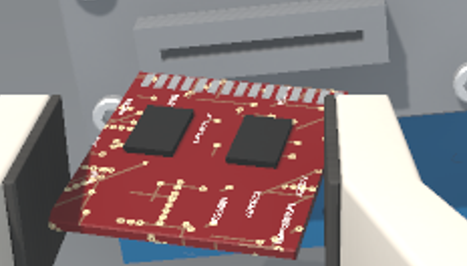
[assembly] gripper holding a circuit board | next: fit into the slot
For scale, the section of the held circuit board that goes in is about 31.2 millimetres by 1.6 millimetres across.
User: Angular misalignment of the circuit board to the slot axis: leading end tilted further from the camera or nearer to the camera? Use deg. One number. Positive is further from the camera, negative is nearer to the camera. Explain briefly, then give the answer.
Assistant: Leading end at [242, 85]
30 mm back along its center line: [181, 212]
If it were straight, that would be at [229, 176]
The difference has a component of 45.2 px further from the camera
At about 7.27 px/mm, that's 45.2 / 7.27 = 6.2 mm
Its tail end leans asin(6.2 / 30) = 12° that way, so its leading end points nearer to the camera
=> -12

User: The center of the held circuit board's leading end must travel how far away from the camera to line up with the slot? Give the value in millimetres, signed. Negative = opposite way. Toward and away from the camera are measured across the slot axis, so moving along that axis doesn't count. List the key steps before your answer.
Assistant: Leading end at [242, 85], slot at [261, 46]
Gap along the axis ≈ 12.5 mm
Pushed straight in, it lands at [246, 56]
Its miss has a component of 11.9 px further from the camera
Scale that way ≈ 6.1 px/mm
Offset = 11.9 / 6.1 = 2.0 mm
=> -2.0

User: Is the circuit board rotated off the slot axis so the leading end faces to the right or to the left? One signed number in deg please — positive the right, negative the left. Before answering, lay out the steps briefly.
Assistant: Leading end at [242, 85]
30 mm back along its center line: [181, 212]
If it were straight, that would be at [229, 176]
The difference has a component of 43.9 px to the left
At about 8.23 px/mm, that's 43.9 / 8.23 = 5.3 mm
Its tail end leans asin(5.3 / 30) = 10° that way, so its leading end points to the right
=> 10

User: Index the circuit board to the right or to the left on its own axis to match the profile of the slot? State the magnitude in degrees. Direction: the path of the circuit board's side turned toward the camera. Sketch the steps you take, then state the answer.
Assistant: Across its leading end, its midline runs from [140, 75] to [348, 95]
Matched to the slot, that would run from [142, 84] to [348, 86]
So it's rolled about 6° to the right
=> left, 6 degrees
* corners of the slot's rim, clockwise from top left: [160, 49], [363, 30], [364, 42], [162, 61]
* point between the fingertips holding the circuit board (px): [196, 155]
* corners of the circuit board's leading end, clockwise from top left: [139, 71], [348, 90], [348, 100], [141, 80]
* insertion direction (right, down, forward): [0.00, -0.45, 0.89]
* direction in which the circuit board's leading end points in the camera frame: [0.21, -0.60, 0.78]
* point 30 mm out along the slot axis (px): [253, 123]
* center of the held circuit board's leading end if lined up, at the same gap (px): [258, 74]
